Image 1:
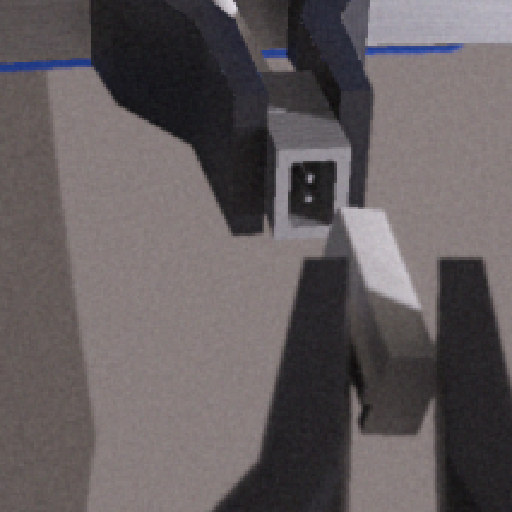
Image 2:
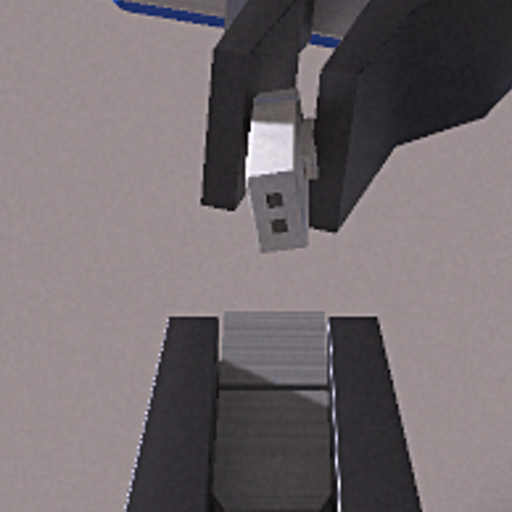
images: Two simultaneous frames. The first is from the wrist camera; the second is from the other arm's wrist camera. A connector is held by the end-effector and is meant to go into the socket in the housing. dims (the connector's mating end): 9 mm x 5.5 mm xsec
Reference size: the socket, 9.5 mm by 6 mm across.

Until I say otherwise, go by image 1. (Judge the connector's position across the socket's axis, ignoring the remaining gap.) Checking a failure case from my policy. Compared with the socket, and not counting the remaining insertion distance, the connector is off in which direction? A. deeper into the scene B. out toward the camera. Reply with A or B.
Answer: B
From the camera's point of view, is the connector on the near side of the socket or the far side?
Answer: The near side.
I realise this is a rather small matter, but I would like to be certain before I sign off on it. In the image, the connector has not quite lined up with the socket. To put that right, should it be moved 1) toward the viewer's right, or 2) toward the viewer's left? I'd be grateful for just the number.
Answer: 2
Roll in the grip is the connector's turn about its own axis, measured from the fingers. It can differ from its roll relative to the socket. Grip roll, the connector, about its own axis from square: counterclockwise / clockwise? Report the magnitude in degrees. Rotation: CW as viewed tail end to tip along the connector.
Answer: 16° clockwise
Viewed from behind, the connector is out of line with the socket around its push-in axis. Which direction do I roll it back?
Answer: Counterclockwise
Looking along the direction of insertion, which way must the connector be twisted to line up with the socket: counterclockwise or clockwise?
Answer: counterclockwise
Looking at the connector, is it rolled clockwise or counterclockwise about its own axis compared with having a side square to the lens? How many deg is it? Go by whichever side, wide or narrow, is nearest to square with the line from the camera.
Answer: 30° clockwise
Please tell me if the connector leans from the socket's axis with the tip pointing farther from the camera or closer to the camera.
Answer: Closer
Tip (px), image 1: [349, 239]
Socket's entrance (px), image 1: [312, 194]
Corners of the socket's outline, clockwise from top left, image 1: [290, 162], [337, 159], [333, 225], [287, 228]
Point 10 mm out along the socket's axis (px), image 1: [329, 234]
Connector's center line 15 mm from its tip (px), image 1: [380, 328]
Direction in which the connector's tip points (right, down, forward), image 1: [-0.24, -0.65, 0.72]
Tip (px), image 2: [277, 213]
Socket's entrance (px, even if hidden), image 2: [274, 366]
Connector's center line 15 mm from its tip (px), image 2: [279, 161]
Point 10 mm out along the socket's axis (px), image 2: [275, 307]
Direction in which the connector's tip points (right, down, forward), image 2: [-0.02, 0.50, -0.86]
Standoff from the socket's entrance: 2.01 cm
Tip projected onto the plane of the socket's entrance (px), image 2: [275, 322]
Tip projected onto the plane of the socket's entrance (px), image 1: [313, 158]
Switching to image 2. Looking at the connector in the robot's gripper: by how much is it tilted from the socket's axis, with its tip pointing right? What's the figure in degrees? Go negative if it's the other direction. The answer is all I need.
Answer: -1
